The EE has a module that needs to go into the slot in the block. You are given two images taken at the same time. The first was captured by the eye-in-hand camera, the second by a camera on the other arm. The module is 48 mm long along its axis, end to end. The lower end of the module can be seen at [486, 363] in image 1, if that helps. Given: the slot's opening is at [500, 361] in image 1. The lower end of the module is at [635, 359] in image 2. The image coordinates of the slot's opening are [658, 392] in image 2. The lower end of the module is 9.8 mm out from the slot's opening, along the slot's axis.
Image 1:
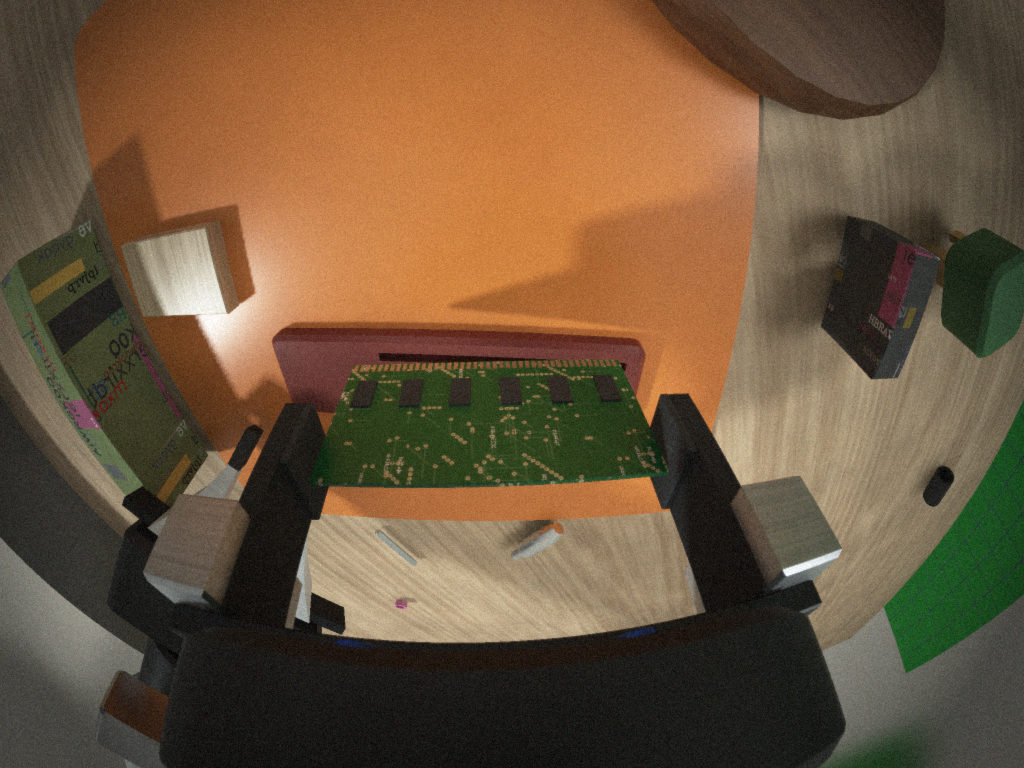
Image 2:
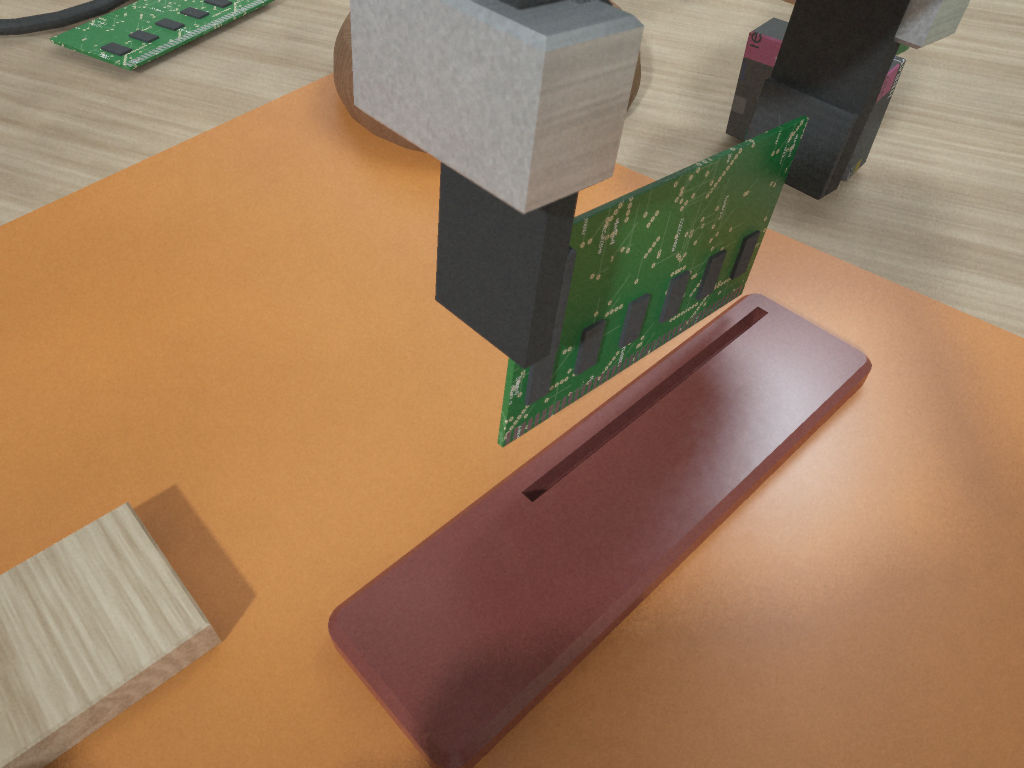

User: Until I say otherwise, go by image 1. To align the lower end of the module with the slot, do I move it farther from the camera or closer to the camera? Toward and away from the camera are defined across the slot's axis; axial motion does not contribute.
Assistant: Farther
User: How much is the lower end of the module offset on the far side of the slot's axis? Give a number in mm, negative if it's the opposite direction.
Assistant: -5.0
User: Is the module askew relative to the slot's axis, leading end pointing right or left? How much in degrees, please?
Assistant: 7° left
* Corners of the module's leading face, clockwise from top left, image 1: [360, 364], [611, 359], [611, 363], [361, 368]
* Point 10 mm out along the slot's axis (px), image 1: [498, 378]
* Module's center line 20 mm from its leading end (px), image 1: [487, 404]
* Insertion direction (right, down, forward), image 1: [0.05, -0.60, 0.80]
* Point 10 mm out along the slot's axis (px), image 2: [665, 363]
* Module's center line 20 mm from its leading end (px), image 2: [655, 289]
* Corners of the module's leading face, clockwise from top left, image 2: [504, 439], [731, 294], [737, 297], [509, 443]
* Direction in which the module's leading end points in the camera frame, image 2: [-0.10, 0.72, 0.68]
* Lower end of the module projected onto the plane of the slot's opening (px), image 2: [629, 388]
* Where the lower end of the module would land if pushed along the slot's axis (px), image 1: [489, 347]
